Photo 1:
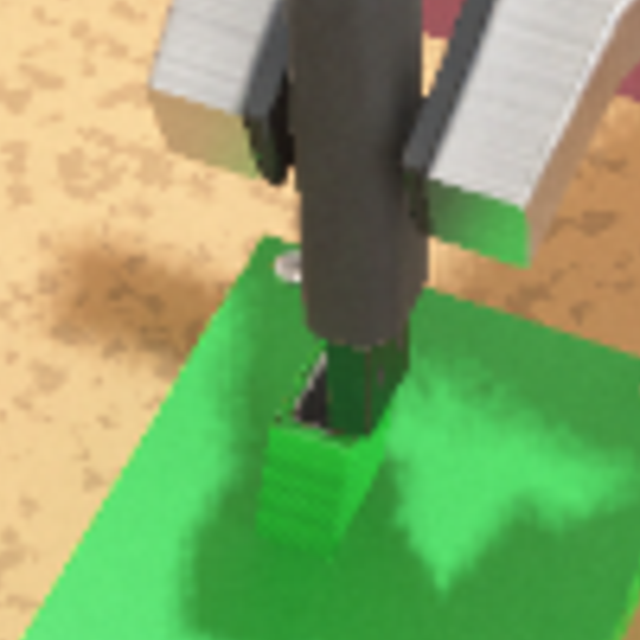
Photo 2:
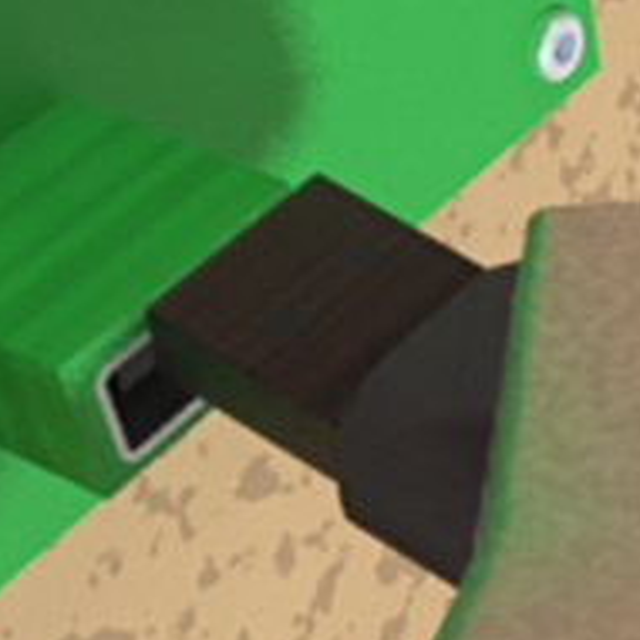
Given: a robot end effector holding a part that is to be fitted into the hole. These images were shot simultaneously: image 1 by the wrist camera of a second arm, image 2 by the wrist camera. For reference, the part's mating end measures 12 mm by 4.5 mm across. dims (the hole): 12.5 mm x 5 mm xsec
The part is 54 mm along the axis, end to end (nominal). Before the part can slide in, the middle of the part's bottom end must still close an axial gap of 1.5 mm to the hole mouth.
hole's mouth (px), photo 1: x=337, y=387
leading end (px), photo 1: x=369, y=399
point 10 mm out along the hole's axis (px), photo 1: x=350, y=312
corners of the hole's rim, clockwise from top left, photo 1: x=335, y=341, x=381, y=356, x=340, y=434, x=293, y=418
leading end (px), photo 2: x=235, y=269
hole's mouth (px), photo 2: x=205, y=342
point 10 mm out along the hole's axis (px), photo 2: x=362, y=411
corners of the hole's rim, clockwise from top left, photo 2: x=101, y=378, x=279, y=231, x=301, y=309, x=129, y=456
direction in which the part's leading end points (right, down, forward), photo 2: [-0.83, -0.49, 0.27]
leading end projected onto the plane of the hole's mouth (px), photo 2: x=212, y=259
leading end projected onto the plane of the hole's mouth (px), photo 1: x=367, y=410

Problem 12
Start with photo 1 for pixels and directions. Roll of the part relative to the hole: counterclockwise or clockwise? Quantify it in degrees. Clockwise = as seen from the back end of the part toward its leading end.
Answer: 0 degrees

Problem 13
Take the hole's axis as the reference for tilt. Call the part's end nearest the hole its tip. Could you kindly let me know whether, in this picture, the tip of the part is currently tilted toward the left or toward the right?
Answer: The tip is tilted toward the right.

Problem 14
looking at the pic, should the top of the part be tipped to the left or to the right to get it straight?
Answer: right

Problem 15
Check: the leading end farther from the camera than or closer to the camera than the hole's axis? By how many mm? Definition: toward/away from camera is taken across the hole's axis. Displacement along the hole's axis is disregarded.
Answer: 2.6 mm closer

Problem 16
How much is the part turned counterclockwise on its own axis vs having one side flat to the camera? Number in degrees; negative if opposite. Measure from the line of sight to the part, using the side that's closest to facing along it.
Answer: -21

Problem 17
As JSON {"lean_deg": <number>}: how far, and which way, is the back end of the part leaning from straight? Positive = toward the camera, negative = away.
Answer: {"lean_deg": -3}

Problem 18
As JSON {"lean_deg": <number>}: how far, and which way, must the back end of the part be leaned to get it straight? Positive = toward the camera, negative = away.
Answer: {"lean_deg": 3}

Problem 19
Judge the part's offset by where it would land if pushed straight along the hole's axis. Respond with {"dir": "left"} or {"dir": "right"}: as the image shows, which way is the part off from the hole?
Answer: {"dir": "right"}
